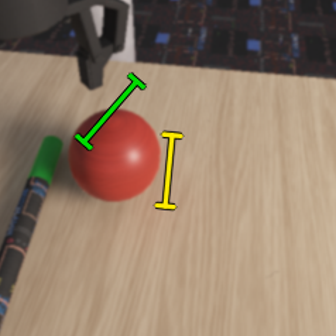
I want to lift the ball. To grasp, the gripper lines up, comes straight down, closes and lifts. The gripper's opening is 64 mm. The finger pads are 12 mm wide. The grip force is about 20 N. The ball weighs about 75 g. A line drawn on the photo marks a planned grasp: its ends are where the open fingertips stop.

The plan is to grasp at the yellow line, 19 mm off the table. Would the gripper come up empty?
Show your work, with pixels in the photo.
Open fingertips: (165, 206) and (172, 135)
Way in: clear.
The fingers overlap it by 17 mm from their tips.
They meet a corner or a slope.
That's too steep for friction to hold.
Answer: Yes
